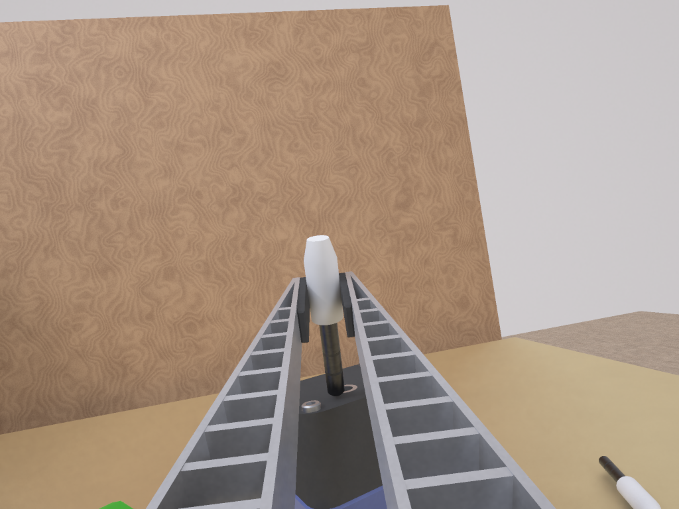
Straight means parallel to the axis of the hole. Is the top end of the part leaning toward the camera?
Yes
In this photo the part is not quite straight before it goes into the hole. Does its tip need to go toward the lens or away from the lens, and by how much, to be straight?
Toward the lens, 19°
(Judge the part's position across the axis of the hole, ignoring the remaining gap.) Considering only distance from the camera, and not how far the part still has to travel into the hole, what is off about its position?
It is too close to the camera
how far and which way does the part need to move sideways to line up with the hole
3 mm right
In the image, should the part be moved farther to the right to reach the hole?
Yes
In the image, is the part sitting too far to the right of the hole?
No
